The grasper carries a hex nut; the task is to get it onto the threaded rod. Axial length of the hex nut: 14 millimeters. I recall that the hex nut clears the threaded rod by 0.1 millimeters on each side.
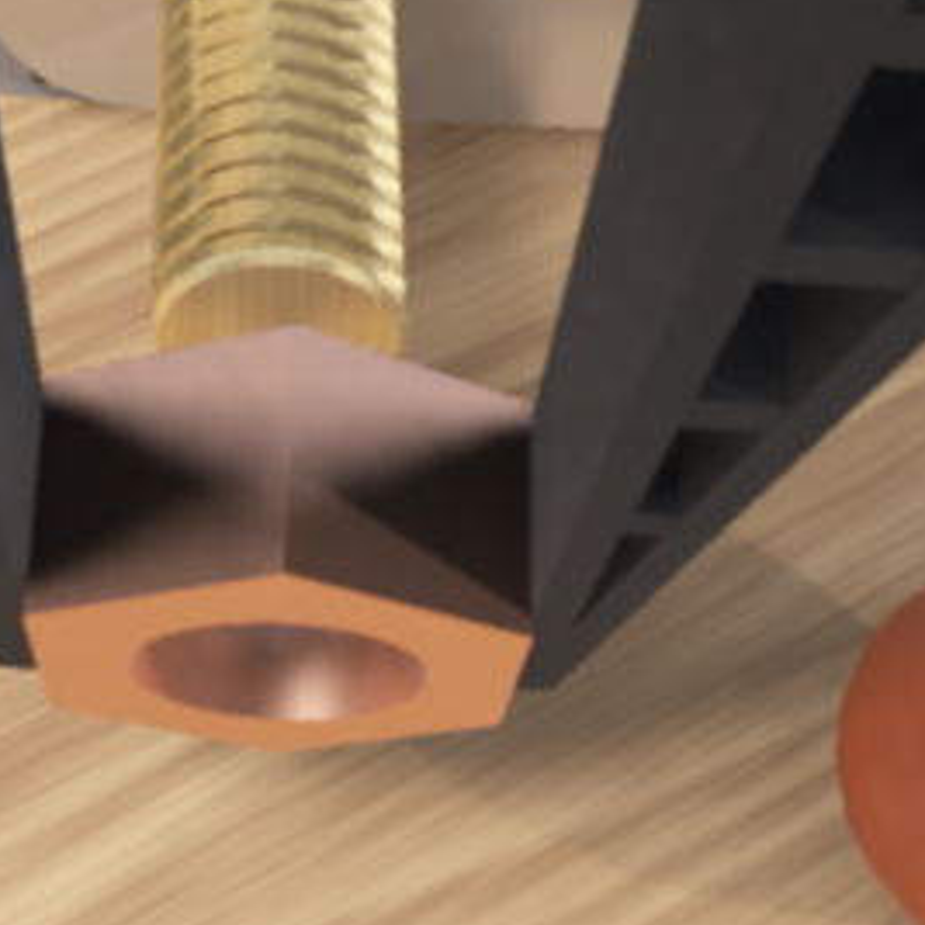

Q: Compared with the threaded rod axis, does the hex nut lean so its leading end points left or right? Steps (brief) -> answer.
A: Leading end at (289, 446)
10 mm back along its center line: (282, 612)
If it were straight, that would be at (289, 598)
The difference has a component of 7.8 px left
At about 18.55 px/mm, that's 7.8 / 18.55 = 0.4 mm
Its rear end leans asin(0.4 / 10) = 2° that way, so its leading end points right
Answer: right
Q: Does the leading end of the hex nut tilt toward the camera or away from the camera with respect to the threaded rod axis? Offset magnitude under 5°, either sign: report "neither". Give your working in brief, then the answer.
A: If it were straight, the hex nut would be seen about 55° from end-on
It's seen about 65° from end-on
Its rear end leans 65 - 55 = 10° away from the camera, so its leading end points toward the camera
Answer: toward
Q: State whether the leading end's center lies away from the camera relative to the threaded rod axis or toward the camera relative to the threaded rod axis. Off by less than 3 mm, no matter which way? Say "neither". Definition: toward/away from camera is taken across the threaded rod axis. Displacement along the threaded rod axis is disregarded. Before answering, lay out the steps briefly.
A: Leading end at (289, 446), threaded rod at (279, 342)
Gap along the axis ≈ 10.5 mm
Pushed straight on, it lands at (289, 299)
Its miss has a component of 42.9 px toward the camera
Scale that way ≈ 10.56 px/mm
Offset = 42.9 / 10.56 = 4.1 mm
Answer: toward
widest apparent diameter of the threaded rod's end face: 240 px
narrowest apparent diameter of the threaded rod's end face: 148 px
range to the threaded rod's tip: 12.7 cm
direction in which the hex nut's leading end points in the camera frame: [0.00, -0.94, 0.34]
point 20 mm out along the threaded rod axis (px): (280, 627)
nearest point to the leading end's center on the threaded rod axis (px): (280, 486)
